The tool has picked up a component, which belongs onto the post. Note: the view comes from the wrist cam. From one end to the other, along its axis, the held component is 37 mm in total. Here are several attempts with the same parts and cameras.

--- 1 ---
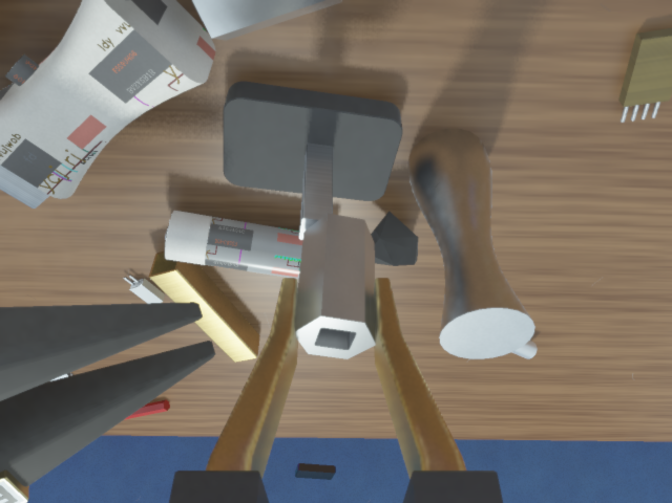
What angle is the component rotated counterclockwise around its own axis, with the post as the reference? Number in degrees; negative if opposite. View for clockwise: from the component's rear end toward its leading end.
-3
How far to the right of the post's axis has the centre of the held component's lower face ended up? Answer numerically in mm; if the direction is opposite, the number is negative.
7.5
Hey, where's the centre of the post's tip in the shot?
(315, 230)
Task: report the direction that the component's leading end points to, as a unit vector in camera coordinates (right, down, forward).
[0.04, -0.76, 0.65]

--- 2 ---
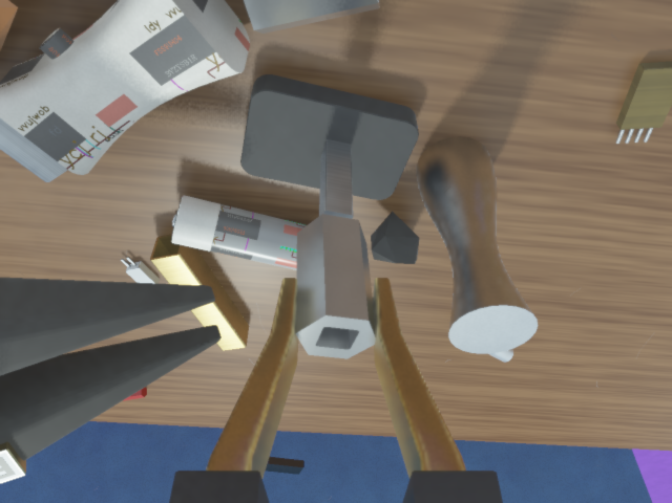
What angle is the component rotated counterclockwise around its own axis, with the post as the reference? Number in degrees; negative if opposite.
0
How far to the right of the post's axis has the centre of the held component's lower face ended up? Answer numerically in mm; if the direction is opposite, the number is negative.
-1.1
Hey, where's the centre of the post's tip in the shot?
(335, 223)
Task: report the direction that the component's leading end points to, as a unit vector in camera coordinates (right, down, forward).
[-0.04, -0.75, 0.66]

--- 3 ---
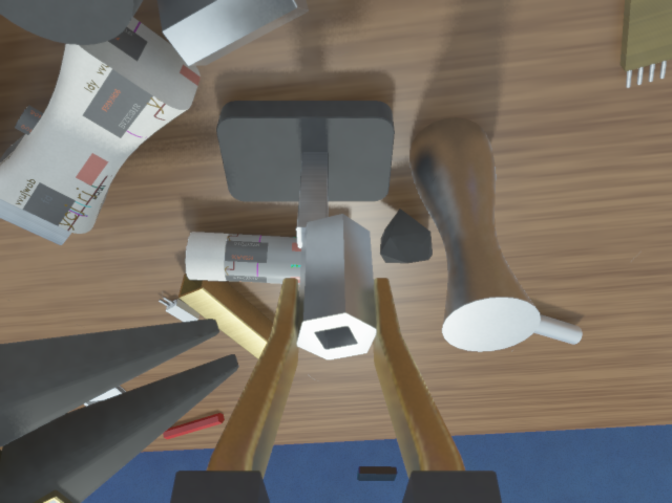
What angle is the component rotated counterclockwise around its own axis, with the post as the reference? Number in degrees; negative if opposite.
18
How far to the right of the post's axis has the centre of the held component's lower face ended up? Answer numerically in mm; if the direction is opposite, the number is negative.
7.2
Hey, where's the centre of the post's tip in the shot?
(312, 237)
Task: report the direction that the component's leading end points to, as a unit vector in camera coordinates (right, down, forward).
[-0.01, -0.74, 0.68]

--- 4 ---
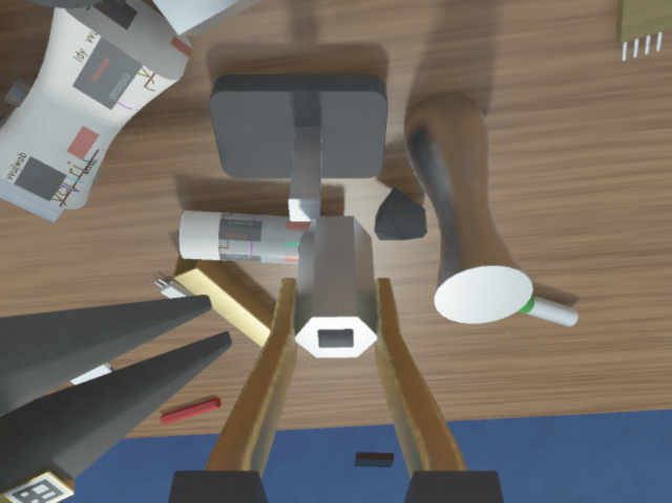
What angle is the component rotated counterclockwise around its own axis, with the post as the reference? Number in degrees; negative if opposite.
2
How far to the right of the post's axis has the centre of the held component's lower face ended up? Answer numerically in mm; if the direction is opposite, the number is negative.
10.0
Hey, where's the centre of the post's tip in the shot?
(304, 210)
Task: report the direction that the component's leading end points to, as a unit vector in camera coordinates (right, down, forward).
[0.00, -0.75, 0.66]

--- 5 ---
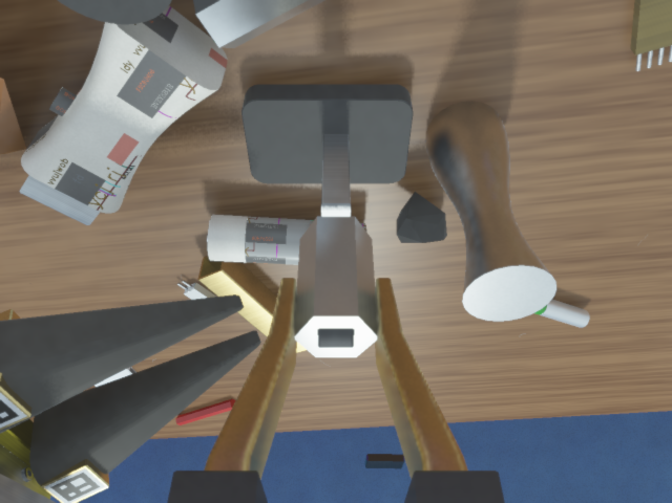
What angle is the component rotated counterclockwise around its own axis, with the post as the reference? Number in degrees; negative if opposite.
0
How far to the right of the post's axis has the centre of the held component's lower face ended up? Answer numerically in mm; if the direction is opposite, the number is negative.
0.0
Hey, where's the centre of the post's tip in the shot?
(336, 213)
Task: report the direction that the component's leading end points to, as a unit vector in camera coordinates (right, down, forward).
[0.00, -0.74, 0.67]

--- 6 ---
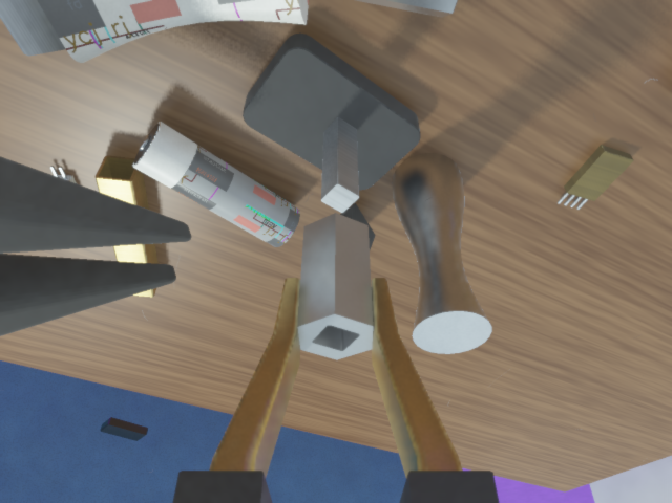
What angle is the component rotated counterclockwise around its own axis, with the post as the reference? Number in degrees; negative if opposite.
9
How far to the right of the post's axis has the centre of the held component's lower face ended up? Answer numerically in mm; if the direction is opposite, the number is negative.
-1.1
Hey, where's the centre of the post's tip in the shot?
(340, 198)
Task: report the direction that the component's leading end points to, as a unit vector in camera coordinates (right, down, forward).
[0.01, -0.75, 0.67]

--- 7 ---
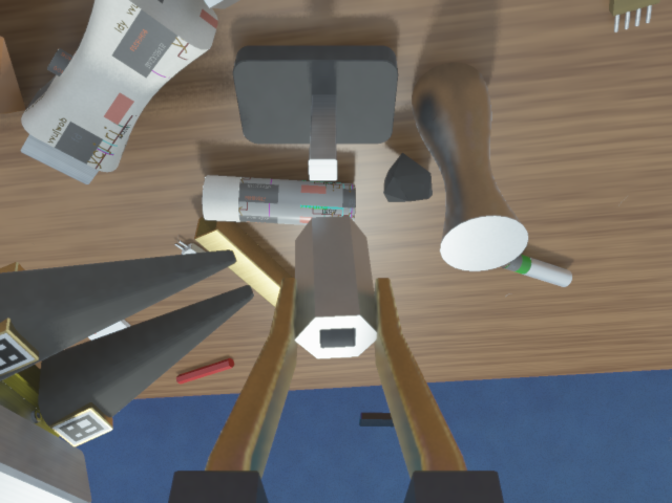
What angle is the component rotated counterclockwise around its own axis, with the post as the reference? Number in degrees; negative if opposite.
0
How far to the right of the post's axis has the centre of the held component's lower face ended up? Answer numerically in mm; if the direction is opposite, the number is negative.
3.0
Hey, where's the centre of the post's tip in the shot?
(322, 170)
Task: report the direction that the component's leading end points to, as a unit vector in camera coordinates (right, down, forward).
[-0.06, -0.74, 0.67]

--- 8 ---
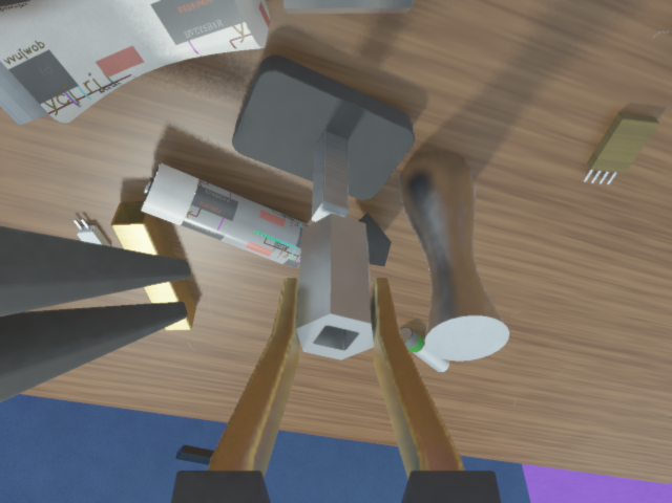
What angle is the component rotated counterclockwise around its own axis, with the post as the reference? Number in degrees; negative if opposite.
4
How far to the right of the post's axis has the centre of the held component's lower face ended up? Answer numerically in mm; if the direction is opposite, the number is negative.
1.9
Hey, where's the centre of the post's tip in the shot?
(330, 215)
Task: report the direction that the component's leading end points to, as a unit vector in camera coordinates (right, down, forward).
[0.00, -0.74, 0.67]
